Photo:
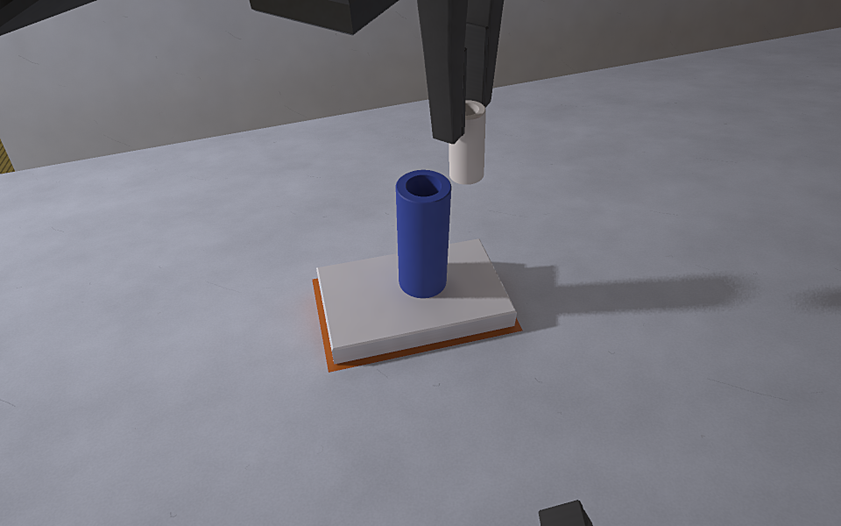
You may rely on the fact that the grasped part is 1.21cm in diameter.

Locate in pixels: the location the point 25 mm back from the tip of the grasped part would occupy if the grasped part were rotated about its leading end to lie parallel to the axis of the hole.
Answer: [471, 109]
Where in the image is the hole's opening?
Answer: [423, 185]
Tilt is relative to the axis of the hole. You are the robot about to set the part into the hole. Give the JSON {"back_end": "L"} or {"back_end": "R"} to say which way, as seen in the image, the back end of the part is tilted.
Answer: {"back_end": "L"}
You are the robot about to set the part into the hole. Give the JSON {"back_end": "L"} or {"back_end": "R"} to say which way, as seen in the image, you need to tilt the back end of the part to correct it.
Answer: {"back_end": "R"}
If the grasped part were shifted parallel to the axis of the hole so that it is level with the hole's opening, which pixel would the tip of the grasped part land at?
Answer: [464, 199]
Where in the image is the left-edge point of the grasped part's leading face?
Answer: [449, 174]
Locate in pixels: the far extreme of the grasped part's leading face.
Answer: [466, 164]
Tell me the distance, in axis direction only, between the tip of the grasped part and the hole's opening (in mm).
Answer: 11.3 mm
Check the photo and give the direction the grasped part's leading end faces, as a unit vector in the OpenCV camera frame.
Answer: [0.06, 0.71, 0.70]
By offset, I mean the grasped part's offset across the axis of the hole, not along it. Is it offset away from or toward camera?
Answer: Toward
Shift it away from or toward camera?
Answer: Away
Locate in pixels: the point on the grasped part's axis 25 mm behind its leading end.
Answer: [466, 109]
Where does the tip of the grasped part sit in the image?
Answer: [466, 174]
